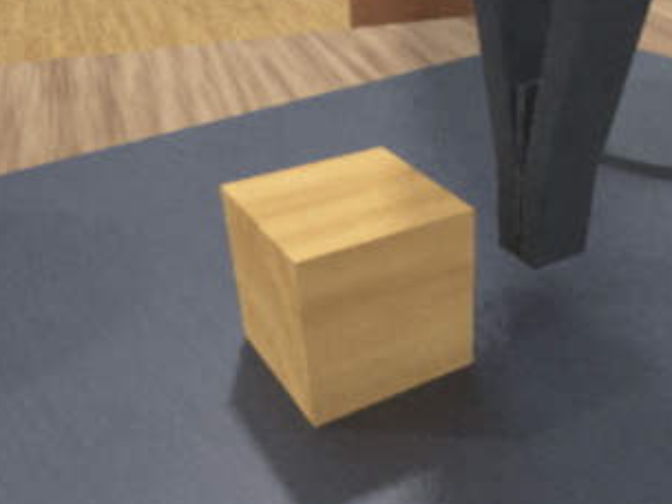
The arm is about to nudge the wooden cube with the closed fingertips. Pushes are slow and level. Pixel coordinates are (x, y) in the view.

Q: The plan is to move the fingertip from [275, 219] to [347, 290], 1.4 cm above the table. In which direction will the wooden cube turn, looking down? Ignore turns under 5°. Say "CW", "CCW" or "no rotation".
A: no rotation
